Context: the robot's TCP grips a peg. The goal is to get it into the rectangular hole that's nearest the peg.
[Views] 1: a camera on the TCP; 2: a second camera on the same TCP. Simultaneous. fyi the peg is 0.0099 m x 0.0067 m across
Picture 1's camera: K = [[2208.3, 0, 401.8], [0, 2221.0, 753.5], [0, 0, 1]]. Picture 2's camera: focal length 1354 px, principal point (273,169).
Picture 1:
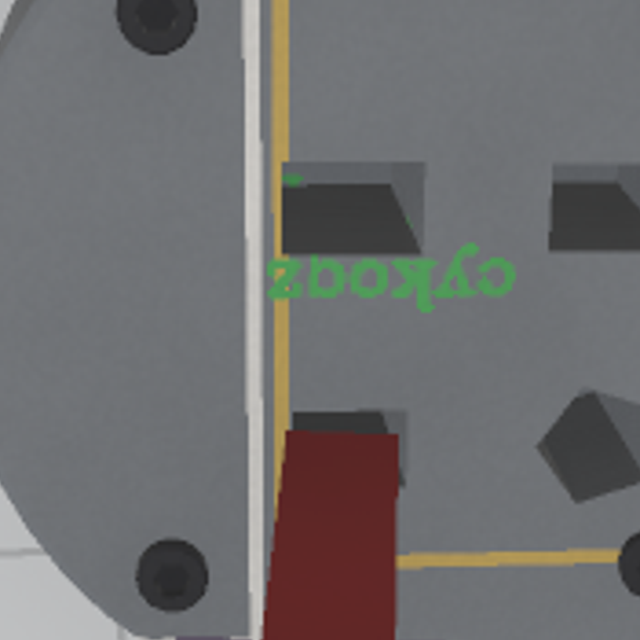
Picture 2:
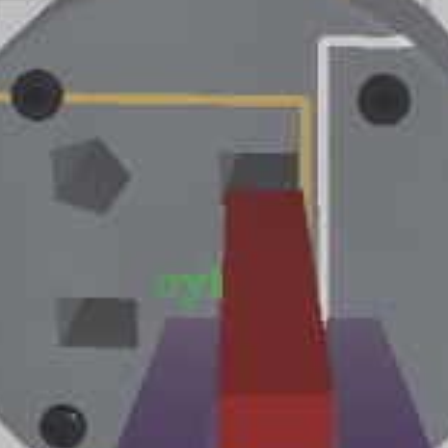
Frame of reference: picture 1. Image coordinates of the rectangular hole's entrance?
(350,450)
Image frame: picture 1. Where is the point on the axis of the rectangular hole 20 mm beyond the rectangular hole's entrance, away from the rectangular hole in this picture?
(372,531)
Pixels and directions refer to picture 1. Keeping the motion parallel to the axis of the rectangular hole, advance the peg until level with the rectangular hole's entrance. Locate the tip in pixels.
(332,434)
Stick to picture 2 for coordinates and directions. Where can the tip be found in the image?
(264,214)
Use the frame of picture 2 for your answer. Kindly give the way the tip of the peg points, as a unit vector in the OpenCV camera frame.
[-0.02, -0.27, 0.96]
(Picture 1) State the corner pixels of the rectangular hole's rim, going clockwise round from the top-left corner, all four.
(292,412), (408,410), (406,487), (292,490)
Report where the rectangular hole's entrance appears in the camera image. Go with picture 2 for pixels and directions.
(258,179)
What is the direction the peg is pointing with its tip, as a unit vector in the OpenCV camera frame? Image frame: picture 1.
[0.00, -0.52, 0.85]
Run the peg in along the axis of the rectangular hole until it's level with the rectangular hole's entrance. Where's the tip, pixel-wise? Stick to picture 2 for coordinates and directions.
(270,190)
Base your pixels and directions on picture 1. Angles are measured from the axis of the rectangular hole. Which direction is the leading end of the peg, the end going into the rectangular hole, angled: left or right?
right
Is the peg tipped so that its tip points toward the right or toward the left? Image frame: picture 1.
Its tip points toward the right.
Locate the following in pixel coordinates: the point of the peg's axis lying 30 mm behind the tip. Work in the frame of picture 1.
(330,630)
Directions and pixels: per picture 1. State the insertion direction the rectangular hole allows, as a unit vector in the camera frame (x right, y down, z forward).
[-0.11, -0.46, 0.88]
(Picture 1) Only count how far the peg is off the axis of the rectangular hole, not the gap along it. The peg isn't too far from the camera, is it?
No, it isn't.
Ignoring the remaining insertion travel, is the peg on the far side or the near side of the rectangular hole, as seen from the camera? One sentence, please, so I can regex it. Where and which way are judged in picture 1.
It is on the near side.
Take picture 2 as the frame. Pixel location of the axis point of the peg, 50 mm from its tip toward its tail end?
(273,378)
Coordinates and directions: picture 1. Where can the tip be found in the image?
(341,468)
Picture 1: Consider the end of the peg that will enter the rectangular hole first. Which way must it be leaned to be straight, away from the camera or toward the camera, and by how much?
Away from the camera, 2°
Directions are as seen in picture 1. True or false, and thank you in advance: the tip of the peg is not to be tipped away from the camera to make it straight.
False
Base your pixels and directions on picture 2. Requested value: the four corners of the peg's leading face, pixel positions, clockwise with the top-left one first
(225,189), (302,189), (302,238), (226,239)
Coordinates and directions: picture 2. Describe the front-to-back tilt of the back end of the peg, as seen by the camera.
Leaning toward the camera
